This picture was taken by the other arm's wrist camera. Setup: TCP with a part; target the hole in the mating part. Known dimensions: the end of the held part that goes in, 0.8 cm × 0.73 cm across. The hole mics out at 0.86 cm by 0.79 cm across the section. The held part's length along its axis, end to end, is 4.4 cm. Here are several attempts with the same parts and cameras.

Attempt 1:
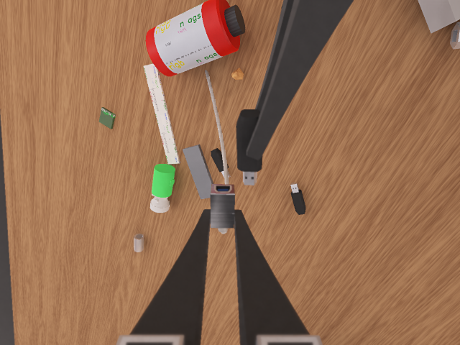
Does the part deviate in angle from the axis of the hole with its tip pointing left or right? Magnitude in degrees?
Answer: 3 degrees right

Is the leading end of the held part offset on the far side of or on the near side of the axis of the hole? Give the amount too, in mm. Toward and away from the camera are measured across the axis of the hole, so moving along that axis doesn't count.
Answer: 2.0 mm to the near side

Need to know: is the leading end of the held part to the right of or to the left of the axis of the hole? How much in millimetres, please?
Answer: 15.9 mm right

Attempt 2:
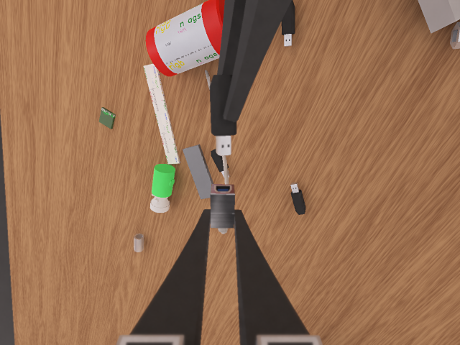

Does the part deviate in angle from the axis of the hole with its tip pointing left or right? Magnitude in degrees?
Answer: 2 degrees right

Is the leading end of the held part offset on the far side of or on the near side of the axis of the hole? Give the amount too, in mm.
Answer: 3.6 mm to the far side

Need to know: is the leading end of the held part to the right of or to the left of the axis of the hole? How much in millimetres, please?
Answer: 0.4 mm right

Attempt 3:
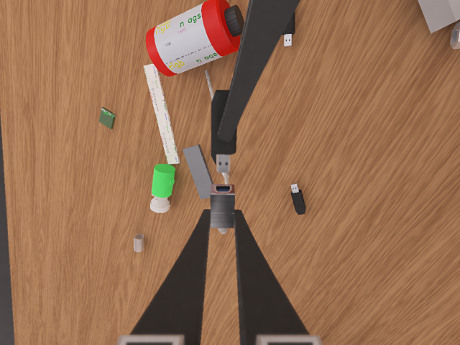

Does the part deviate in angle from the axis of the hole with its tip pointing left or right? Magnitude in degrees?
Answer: 0 degrees

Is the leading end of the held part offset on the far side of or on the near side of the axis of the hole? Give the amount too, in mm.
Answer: 4.0 mm to the near side

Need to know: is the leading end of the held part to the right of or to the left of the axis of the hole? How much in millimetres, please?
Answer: 0.0 mm

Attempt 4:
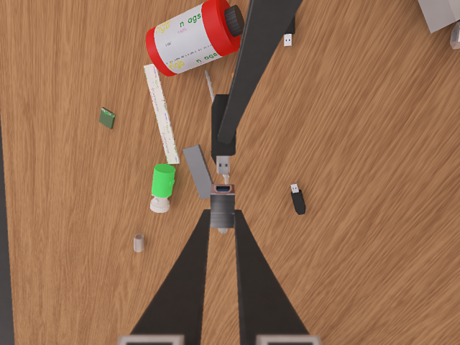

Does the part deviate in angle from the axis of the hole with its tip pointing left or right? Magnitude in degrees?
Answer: 0 degrees

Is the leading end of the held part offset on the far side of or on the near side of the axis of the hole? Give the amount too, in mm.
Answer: 0.0 mm

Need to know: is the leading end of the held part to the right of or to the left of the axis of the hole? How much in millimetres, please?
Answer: 0.0 mm

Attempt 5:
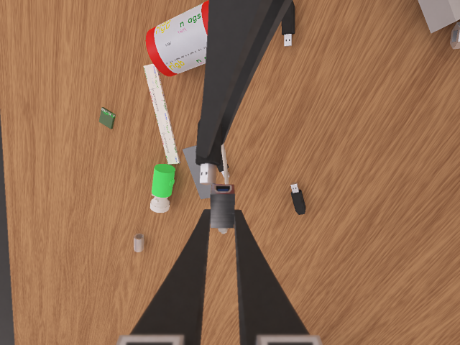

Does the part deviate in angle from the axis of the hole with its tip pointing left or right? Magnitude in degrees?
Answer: 2 degrees left

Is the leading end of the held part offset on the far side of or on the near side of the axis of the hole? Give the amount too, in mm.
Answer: 0.8 mm to the far side

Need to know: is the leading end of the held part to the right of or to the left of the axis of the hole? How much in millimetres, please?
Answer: 9.6 mm left

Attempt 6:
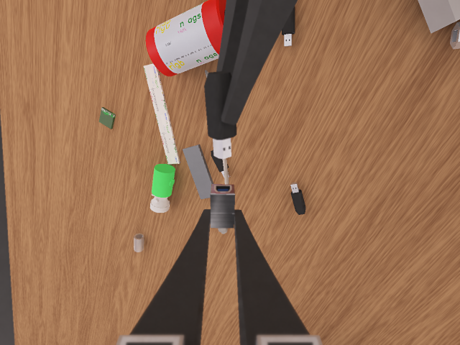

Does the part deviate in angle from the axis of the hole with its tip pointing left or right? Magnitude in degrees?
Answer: 4 degrees right

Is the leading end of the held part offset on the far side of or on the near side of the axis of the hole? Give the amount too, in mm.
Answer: 5.1 mm to the near side

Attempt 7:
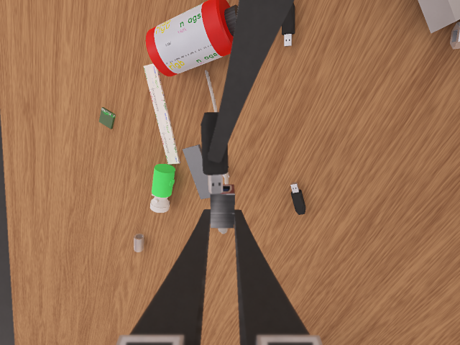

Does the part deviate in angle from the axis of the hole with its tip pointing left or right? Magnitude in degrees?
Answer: 2 degrees right

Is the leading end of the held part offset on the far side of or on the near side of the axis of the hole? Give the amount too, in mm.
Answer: 9.5 mm to the near side

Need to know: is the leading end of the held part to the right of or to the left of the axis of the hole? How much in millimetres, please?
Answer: 4.1 mm left
